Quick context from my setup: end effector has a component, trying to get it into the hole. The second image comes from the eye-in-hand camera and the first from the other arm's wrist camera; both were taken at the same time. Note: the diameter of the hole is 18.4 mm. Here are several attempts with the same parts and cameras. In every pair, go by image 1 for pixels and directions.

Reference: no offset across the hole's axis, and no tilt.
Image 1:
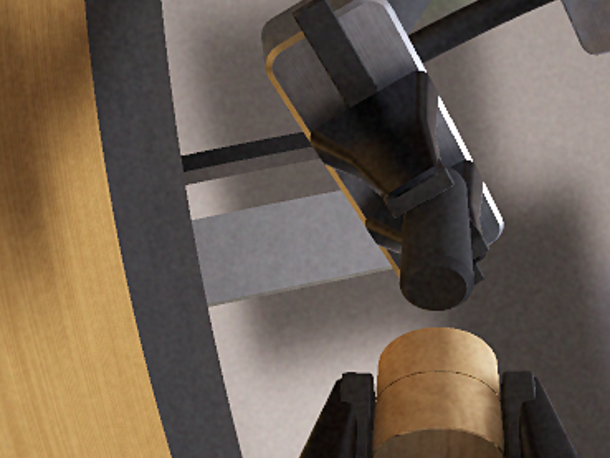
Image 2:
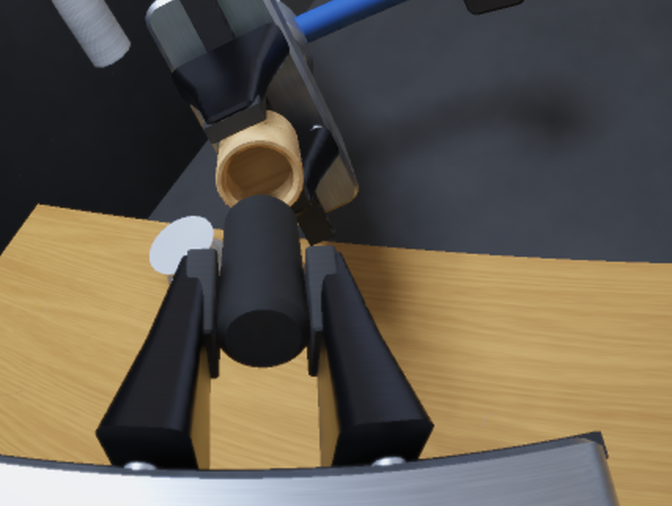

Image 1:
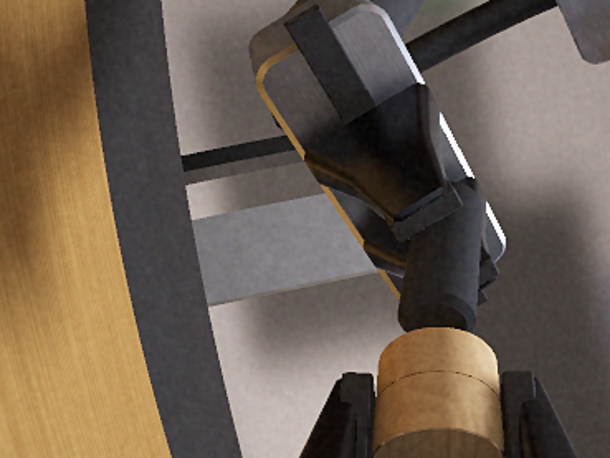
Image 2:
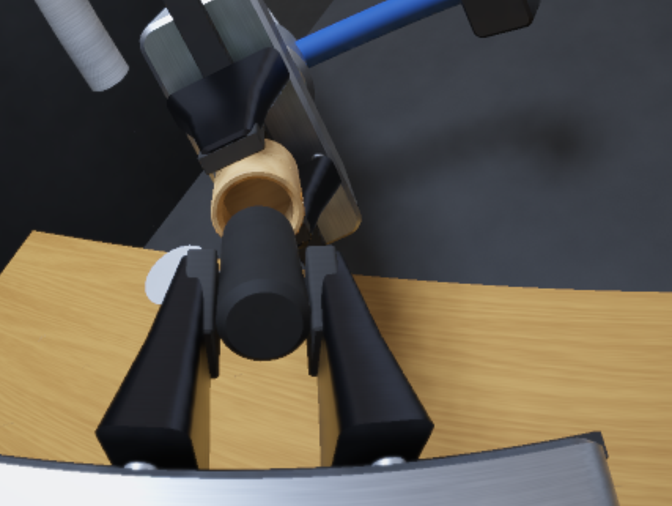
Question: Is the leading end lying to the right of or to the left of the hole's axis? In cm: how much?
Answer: Left, 0.03 cm
